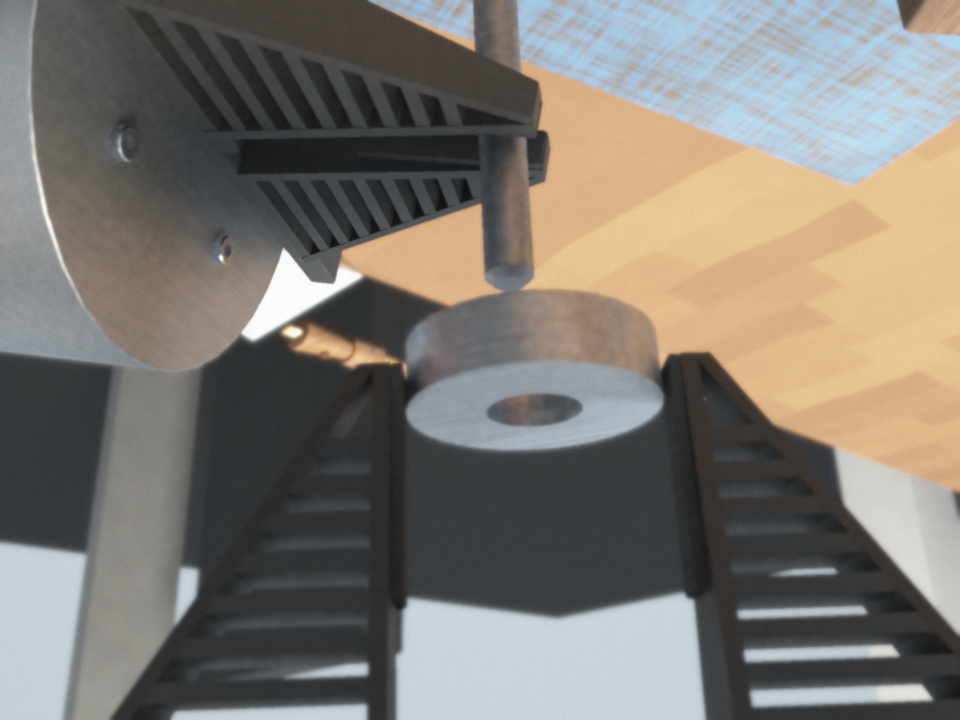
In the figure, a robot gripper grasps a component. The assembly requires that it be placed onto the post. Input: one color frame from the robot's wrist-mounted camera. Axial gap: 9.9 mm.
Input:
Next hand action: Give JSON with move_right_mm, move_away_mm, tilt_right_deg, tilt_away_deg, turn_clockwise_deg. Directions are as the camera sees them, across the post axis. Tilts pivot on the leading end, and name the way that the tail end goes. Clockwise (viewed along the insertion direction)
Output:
{"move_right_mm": -2.3, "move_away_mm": 1.5, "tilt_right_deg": 0, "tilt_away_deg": 0, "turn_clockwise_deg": 0}
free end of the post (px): [509, 284]
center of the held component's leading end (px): [530, 344]
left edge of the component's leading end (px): [406, 352]
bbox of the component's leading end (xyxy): [406, 287, 655, 389]
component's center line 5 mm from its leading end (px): [532, 379]
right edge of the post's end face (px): [526, 283]
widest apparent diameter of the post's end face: 33 px
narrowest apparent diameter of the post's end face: 15 px
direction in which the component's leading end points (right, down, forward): [-0.04, -0.92, 0.39]
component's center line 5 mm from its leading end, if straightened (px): [532, 379]
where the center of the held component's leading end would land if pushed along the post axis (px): [526, 278]
